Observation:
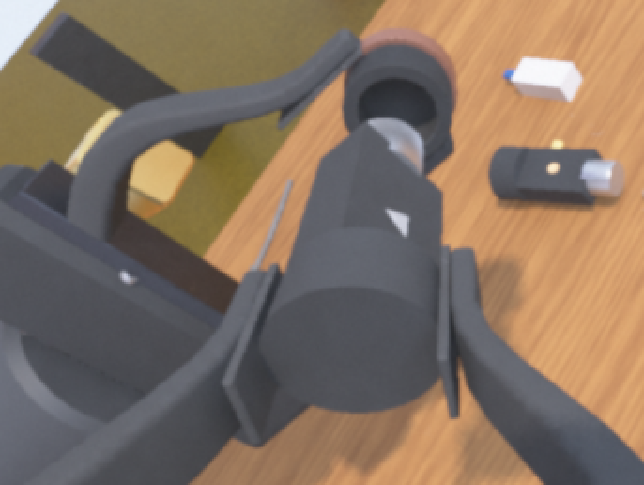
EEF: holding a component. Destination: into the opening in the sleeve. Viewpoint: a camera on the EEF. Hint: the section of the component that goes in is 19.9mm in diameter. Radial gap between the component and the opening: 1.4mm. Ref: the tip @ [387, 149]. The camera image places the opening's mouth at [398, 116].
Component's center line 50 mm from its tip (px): [369, 263]
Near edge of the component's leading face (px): [392, 118]
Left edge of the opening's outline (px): [357, 108]
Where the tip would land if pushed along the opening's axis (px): [390, 131]

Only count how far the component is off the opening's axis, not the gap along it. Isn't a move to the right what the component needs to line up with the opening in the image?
Yes

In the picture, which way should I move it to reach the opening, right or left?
right
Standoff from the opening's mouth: 10 mm

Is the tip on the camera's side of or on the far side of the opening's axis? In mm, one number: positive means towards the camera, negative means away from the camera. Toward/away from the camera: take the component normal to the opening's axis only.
-5

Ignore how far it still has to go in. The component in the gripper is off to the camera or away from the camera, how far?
Away from the camera, 5 mm.
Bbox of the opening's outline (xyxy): [357, 78, 438, 150]
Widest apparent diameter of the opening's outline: 82 px
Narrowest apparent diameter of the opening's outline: 71 px
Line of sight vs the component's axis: 30°
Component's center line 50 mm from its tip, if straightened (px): [369, 263]
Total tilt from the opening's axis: 0°
